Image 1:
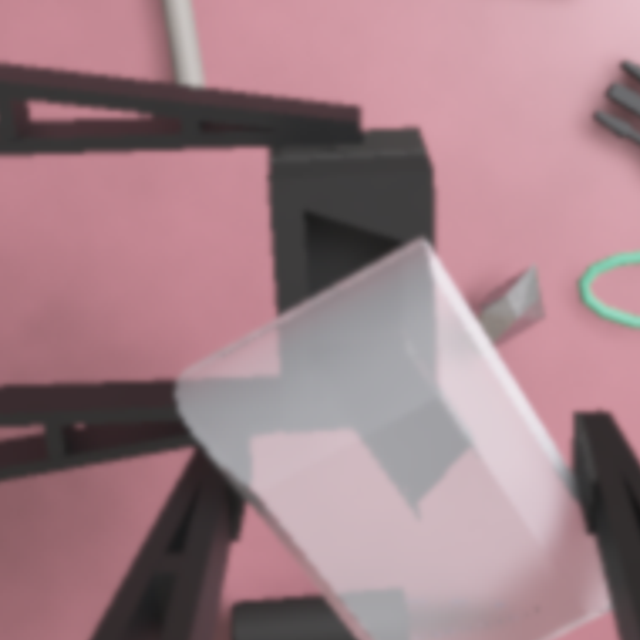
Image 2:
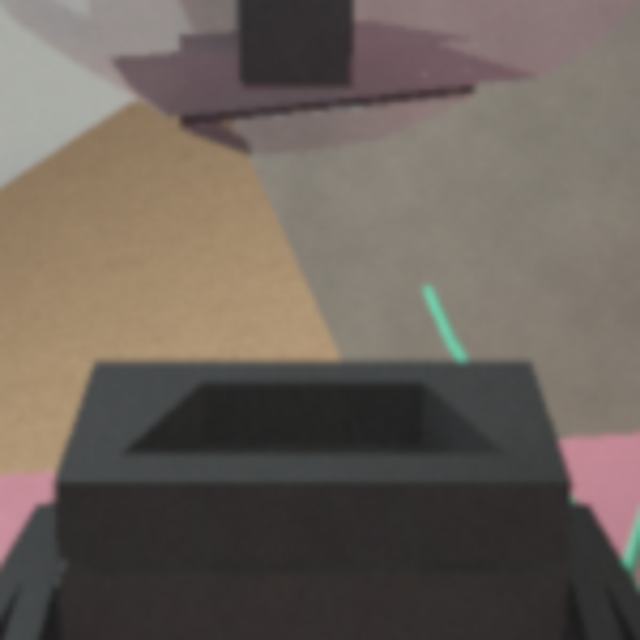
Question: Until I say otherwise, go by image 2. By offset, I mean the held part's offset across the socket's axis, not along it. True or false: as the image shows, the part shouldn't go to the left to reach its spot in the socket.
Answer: True

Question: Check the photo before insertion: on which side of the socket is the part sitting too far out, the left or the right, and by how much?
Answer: The left, 1.0 mm

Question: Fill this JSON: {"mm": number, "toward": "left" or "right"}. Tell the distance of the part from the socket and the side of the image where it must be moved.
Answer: {"mm": 1.0, "toward": "right"}

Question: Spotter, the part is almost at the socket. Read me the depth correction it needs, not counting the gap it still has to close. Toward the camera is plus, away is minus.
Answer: +4.4 mm
